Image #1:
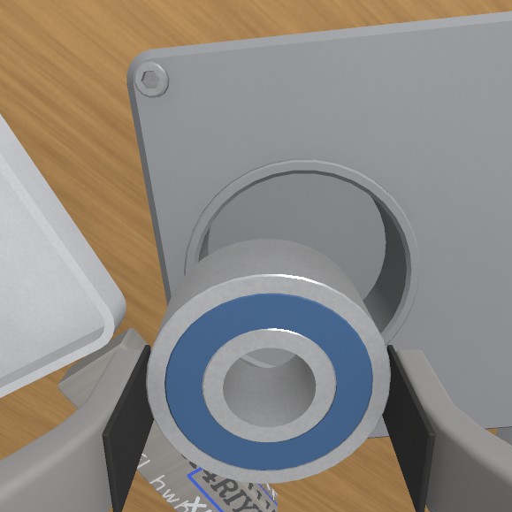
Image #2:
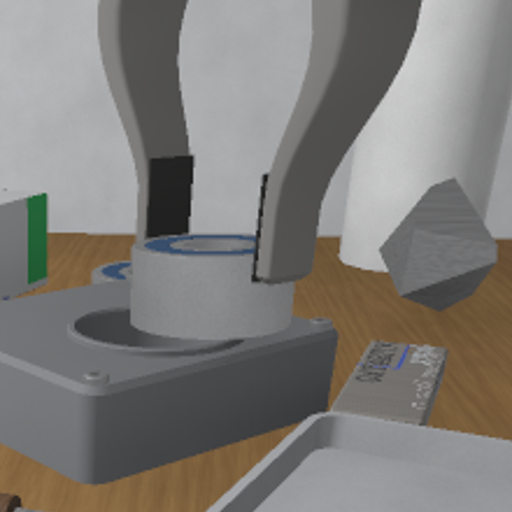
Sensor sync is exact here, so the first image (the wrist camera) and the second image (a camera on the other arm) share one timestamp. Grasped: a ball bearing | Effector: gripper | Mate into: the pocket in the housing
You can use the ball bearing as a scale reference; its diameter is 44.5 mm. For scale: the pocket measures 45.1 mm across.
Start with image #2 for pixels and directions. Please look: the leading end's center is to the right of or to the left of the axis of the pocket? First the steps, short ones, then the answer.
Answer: Leading end at [209, 321], pocket at [156, 325]
Gap along the axis ≈ 1.0 mm
Pushed straight in, it lands at [208, 324]
Its miss has a component of 52.7 px right
Scale that way ≈ 3.57 px/mm
Offset = 52.7 / 3.57 = 14.8 mm
Final answer: right
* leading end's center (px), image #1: [265, 334]
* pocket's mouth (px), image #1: [302, 279]
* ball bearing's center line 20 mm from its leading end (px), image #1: [269, 387]
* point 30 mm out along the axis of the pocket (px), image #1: [314, 350]
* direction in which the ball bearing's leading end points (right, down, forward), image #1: [-0.04, -0.34, 0.94]
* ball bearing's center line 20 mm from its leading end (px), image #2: [214, 246]
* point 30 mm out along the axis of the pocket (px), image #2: [162, 211]
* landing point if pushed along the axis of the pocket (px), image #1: [265, 332]
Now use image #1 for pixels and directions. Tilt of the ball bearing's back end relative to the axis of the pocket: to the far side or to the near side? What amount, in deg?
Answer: 0°
